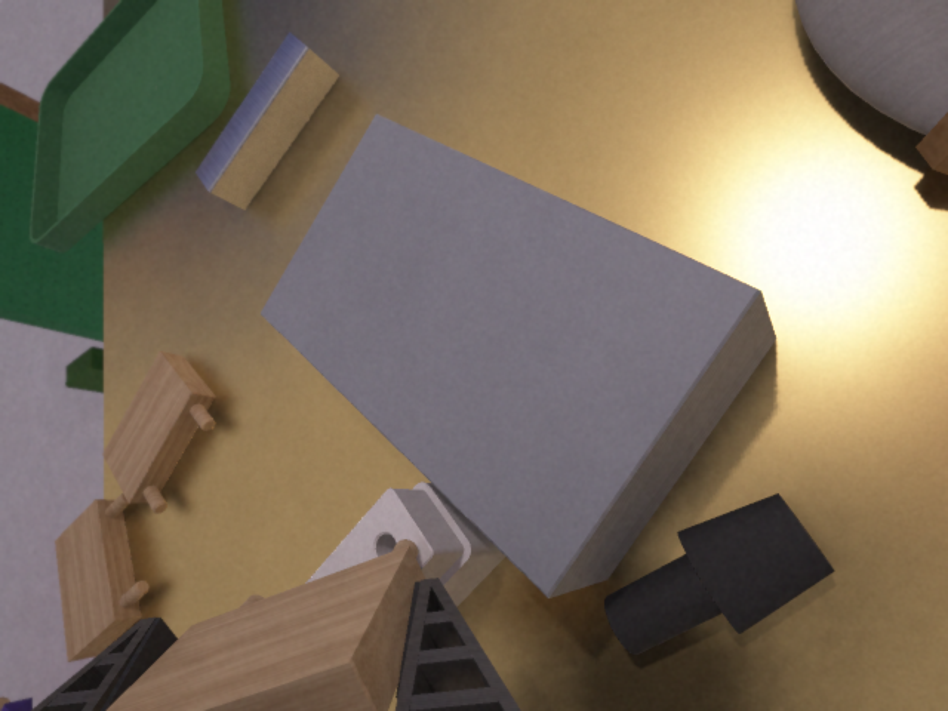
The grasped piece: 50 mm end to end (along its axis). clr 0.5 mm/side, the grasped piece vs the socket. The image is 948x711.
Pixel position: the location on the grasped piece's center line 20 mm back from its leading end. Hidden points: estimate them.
(295, 626)
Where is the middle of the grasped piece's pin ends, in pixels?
(330, 577)
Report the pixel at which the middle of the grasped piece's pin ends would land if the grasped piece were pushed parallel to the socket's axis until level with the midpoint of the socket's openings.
(348, 574)
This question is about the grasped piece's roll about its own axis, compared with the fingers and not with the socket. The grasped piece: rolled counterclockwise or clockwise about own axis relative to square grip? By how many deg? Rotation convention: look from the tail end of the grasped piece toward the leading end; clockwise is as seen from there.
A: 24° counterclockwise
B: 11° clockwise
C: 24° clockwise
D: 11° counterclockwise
D
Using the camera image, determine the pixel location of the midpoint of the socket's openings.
(334, 604)
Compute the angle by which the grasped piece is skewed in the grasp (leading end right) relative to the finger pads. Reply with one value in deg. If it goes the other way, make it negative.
0
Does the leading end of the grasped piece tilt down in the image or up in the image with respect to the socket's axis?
up
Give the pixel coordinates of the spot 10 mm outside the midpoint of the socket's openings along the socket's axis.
(304, 610)
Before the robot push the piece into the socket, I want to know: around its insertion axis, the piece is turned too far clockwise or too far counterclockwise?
Too far clockwise
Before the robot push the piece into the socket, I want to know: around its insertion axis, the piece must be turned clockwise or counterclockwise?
Counterclockwise
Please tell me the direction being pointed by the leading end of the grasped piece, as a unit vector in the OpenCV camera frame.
[0.14, -0.15, 0.98]
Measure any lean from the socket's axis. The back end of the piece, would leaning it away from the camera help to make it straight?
Yes
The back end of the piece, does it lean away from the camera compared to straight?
No
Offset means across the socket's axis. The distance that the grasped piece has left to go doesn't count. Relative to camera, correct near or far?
Far
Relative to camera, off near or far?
Near
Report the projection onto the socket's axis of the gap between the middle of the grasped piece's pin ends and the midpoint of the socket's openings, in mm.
6
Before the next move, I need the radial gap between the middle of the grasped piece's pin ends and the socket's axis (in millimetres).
9
